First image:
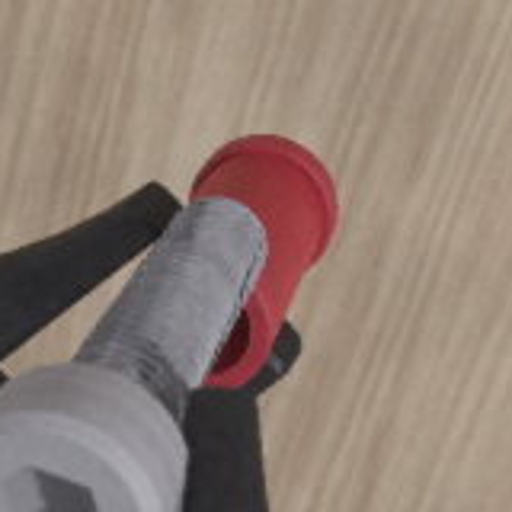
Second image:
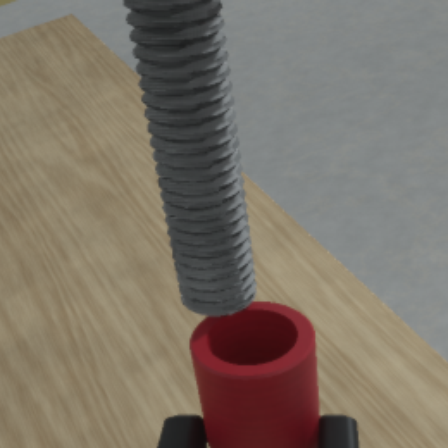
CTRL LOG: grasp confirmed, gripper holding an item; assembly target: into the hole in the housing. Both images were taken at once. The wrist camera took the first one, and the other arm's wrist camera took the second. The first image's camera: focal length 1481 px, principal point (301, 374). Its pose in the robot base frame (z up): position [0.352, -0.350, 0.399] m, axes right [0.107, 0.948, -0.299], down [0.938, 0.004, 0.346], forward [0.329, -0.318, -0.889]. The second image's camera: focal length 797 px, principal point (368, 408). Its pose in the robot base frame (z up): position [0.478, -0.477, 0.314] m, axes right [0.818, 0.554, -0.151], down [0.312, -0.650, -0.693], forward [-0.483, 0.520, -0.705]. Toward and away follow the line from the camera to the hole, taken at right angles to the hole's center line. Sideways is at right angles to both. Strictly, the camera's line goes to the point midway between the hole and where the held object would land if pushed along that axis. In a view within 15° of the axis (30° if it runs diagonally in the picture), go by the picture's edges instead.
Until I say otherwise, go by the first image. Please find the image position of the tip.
(218, 242)

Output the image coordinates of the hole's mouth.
(196, 326)

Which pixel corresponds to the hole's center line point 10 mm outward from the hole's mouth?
(175, 362)

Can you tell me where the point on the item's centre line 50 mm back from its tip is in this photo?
(96, 439)

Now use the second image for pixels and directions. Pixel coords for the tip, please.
(219, 296)

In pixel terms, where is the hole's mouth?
(252, 336)

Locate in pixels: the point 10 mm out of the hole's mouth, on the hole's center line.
(245, 279)

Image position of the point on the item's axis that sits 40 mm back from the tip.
(176, 23)

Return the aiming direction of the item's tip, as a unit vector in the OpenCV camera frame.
[0.01, 0.74, 0.67]

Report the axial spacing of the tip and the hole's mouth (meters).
0.0003 m

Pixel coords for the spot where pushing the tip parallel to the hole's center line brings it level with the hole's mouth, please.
(219, 297)

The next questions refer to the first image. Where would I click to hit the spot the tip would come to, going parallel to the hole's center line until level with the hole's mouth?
(219, 242)

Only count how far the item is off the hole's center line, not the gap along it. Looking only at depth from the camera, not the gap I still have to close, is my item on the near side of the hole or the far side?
It's on the near side.

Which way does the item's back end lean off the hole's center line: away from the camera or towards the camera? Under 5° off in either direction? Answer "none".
none
